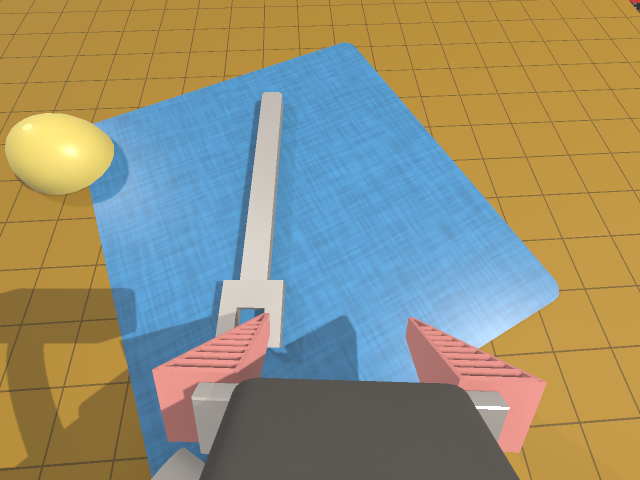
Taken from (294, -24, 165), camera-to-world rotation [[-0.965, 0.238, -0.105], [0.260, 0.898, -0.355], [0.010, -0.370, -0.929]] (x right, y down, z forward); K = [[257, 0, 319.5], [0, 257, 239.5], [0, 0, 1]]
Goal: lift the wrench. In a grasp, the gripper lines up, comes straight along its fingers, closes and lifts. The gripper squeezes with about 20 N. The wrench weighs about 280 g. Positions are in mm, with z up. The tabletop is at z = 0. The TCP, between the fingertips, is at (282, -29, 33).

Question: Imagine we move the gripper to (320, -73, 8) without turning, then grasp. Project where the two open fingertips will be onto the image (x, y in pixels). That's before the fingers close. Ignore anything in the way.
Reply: (202, 271) and (309, 275)

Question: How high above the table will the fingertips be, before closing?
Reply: 8 mm

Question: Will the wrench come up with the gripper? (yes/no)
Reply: yes

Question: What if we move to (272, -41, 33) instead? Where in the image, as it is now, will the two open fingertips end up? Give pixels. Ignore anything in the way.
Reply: (283, 294) and (415, 298)
